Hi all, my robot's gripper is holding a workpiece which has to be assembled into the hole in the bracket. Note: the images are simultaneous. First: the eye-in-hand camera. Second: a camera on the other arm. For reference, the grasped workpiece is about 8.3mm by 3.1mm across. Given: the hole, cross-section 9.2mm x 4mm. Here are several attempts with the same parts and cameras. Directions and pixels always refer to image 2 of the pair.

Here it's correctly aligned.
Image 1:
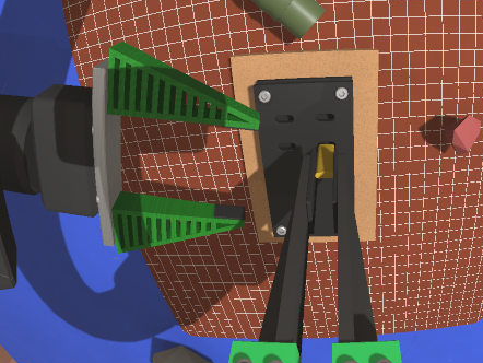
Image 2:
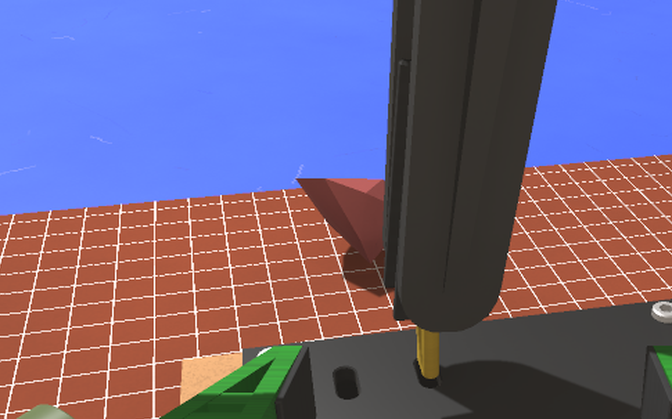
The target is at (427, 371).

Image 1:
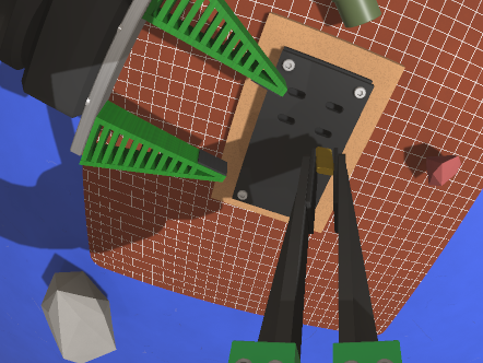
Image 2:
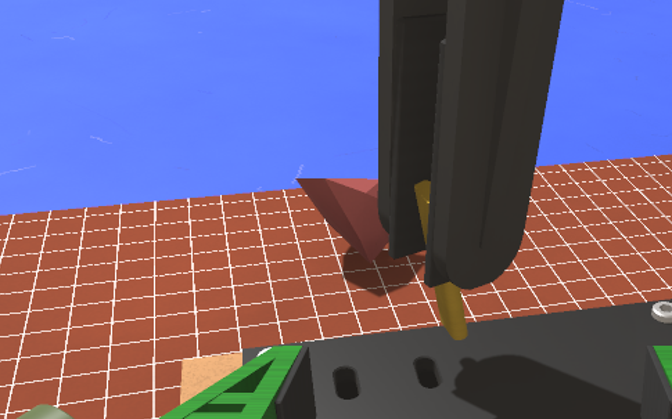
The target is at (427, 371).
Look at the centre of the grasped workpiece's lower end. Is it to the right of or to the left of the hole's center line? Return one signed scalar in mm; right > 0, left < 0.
4.9

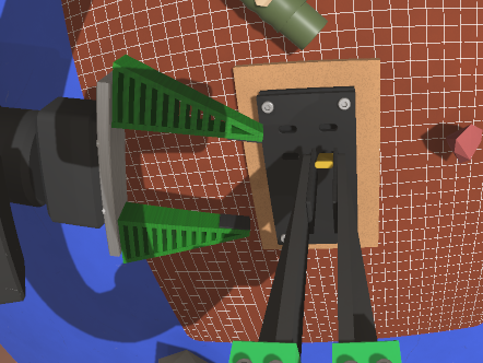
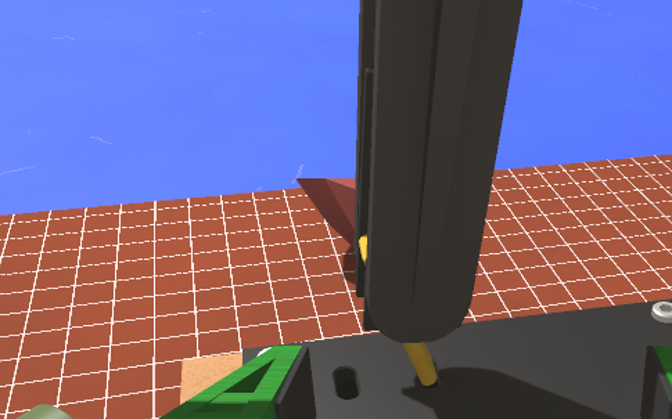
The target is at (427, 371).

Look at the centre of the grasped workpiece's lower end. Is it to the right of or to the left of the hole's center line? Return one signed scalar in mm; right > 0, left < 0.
-0.1
